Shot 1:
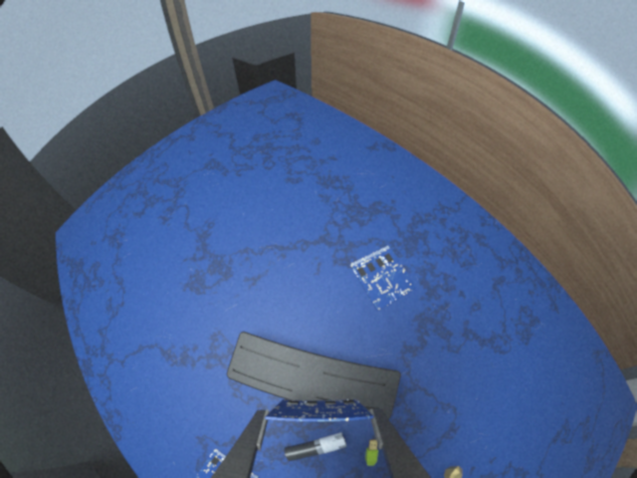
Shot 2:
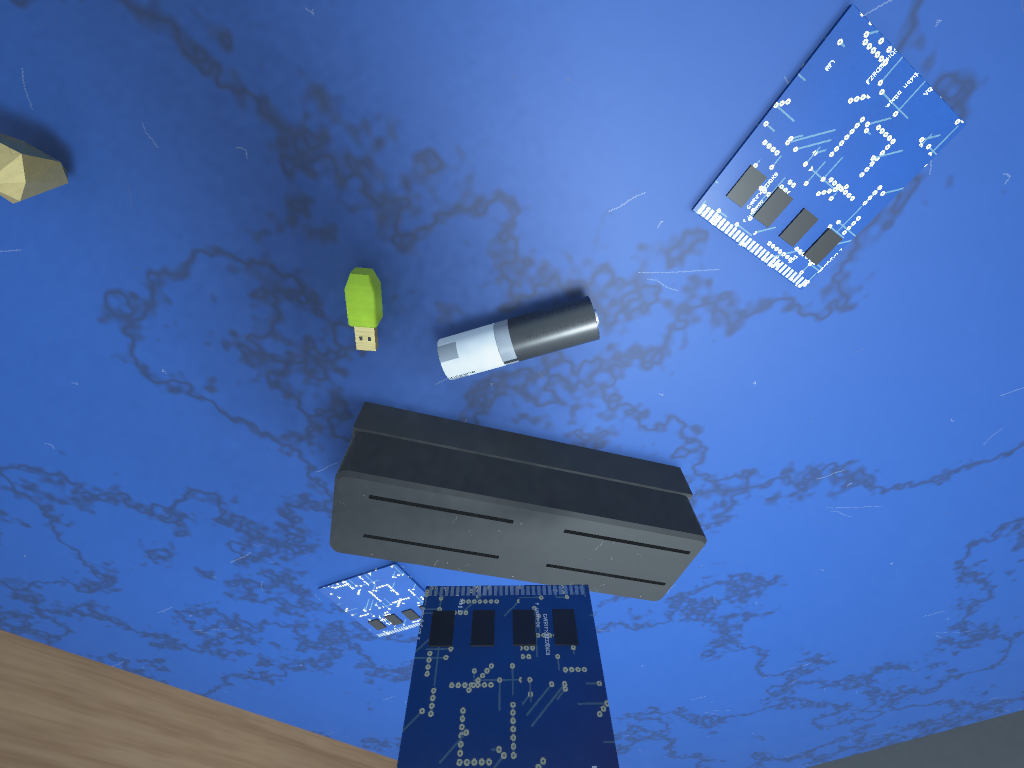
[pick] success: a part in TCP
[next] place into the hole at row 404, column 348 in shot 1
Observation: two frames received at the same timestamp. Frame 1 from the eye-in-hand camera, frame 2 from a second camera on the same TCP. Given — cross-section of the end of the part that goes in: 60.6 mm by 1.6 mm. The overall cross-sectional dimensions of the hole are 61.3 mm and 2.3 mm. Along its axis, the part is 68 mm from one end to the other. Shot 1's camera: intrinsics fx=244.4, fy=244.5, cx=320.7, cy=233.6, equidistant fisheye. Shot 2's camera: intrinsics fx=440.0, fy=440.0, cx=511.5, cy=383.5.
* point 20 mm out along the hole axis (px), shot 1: (350, 407)
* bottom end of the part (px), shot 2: (507, 586)
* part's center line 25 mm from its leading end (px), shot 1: (319, 406)
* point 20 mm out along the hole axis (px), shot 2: (436, 550)
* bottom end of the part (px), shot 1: (319, 401)
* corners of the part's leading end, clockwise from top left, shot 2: (428, 585), (585, 584), (585, 586), (429, 588)
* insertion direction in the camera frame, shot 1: [-0.01, 0.49, 0.87]
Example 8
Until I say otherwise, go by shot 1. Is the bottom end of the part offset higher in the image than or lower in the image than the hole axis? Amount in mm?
higher, 8.8 mm
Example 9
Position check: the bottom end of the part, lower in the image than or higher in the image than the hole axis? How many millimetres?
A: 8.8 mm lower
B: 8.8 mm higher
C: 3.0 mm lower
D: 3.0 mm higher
B
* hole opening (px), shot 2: (443, 509)
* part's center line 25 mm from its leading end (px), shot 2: (507, 657)
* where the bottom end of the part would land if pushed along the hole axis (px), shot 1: (319, 396)
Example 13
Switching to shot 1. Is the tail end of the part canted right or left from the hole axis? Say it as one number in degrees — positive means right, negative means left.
0
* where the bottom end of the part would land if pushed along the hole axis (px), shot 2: (507, 523)
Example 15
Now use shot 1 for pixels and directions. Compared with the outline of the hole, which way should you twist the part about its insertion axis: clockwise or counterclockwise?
Twist it clockwise.
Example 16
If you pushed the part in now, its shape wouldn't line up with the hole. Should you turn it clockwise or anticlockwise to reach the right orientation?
Turn it clockwise.
